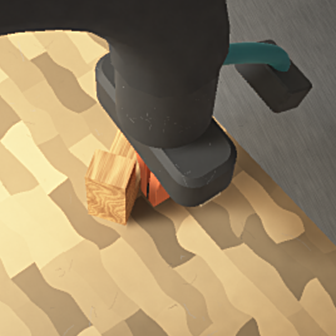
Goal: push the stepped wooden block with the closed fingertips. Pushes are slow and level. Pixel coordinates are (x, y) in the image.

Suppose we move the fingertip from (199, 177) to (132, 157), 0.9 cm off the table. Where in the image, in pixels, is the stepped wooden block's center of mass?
(117, 176)

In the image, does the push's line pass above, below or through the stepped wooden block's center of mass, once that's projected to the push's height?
Above it

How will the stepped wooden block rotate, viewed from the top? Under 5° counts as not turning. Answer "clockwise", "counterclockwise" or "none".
counterclockwise
